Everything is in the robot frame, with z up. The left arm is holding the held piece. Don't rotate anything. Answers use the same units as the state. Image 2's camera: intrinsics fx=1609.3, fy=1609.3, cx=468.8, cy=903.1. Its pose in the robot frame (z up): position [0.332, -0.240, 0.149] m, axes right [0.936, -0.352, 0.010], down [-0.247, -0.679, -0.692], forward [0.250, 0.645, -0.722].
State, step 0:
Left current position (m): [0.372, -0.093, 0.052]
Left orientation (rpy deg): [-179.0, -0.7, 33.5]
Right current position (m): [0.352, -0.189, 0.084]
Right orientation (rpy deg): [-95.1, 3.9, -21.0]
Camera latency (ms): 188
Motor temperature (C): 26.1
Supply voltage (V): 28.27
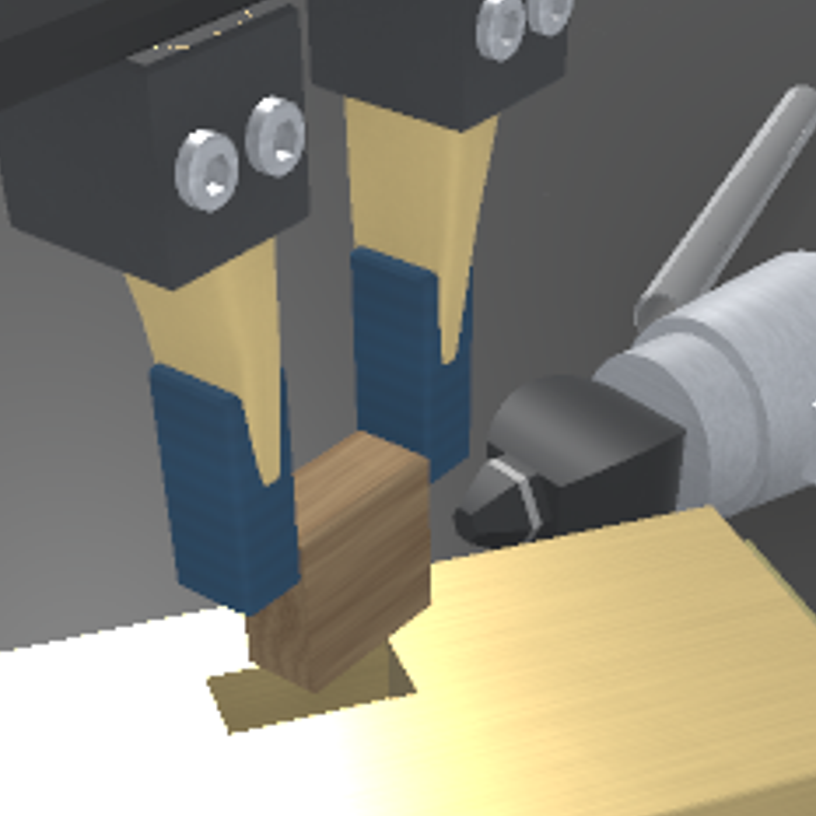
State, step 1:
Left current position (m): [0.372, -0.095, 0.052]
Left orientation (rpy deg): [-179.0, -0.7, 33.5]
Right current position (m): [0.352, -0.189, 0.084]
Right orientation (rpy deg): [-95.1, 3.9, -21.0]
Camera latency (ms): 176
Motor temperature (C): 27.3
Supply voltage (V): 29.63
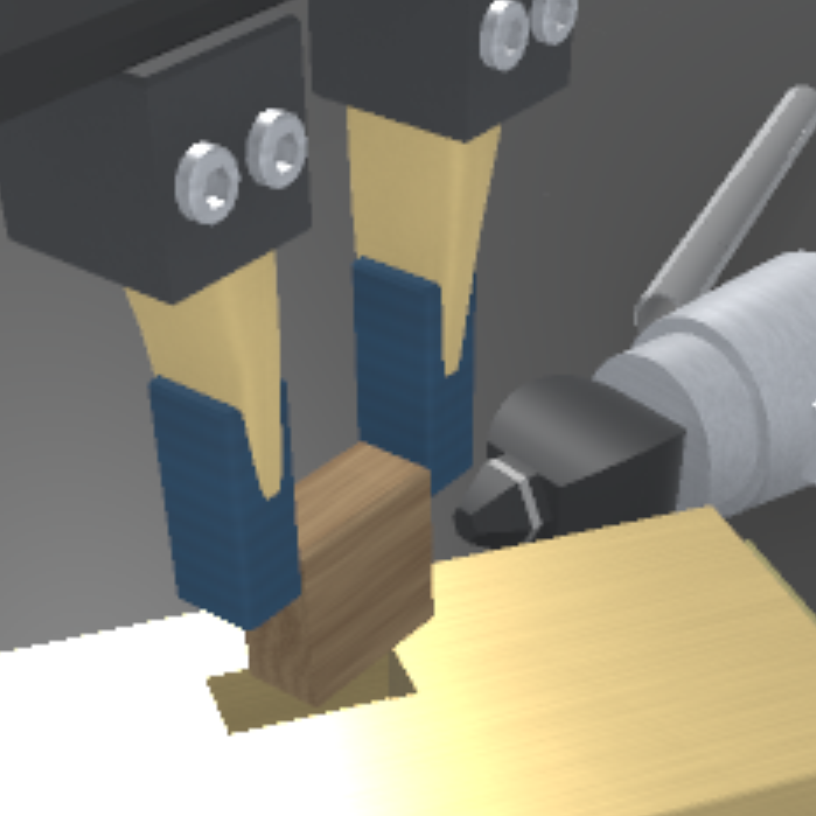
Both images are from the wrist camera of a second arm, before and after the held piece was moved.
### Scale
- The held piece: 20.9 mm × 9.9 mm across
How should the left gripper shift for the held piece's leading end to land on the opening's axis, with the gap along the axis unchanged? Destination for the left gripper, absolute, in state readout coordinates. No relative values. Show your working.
Now at [0.372, -0.095, 0.052]
Move by [-0.005, -0.004, 0.000]
x: 0.372 - 0.005 = 0.367
y: -0.095 - 0.004 = -0.099
z: 0.052 + 0.000 = 0.052
Final answer: [0.367, -0.099, 0.052]
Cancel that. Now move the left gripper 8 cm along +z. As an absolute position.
[0.372, -0.095, 0.132]
